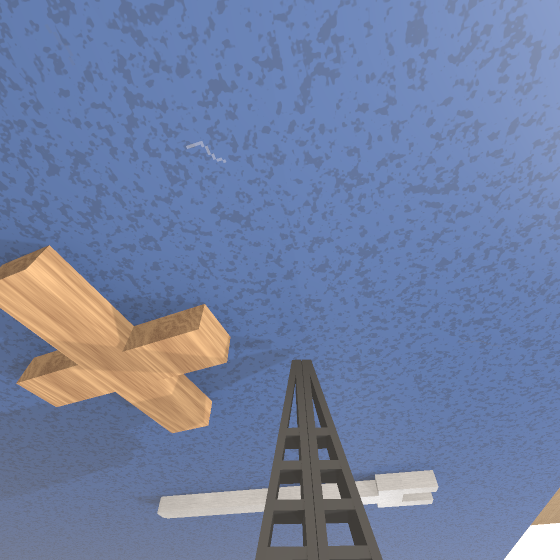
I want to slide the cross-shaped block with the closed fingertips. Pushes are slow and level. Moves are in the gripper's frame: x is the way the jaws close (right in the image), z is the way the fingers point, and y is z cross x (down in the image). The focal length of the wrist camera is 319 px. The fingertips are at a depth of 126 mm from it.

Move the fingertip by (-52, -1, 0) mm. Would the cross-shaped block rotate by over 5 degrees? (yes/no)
yes

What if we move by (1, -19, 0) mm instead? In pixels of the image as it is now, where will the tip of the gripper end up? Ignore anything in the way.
(306, 332)

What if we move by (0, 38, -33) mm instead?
(301, 492)
